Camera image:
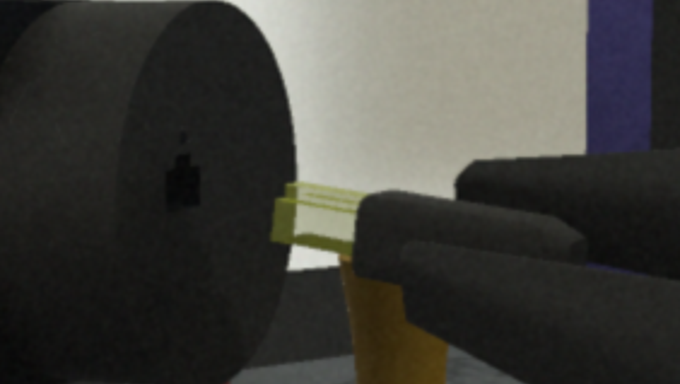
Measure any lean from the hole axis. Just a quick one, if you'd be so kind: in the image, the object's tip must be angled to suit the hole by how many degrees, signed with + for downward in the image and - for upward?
+7°
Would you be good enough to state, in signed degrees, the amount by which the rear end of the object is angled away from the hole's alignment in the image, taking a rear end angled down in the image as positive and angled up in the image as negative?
+7°
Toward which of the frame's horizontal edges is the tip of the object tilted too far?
Toward the top edge
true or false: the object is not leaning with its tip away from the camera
false
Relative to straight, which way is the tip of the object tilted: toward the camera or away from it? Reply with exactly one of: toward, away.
away
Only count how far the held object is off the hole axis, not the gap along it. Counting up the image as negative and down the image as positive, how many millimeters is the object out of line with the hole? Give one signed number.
+4 mm
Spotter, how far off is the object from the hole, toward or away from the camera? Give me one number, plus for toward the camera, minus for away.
-2 mm
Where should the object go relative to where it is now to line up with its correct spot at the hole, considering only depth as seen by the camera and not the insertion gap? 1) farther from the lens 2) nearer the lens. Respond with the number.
2
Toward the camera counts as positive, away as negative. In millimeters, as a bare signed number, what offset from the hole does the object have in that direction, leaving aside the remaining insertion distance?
-2
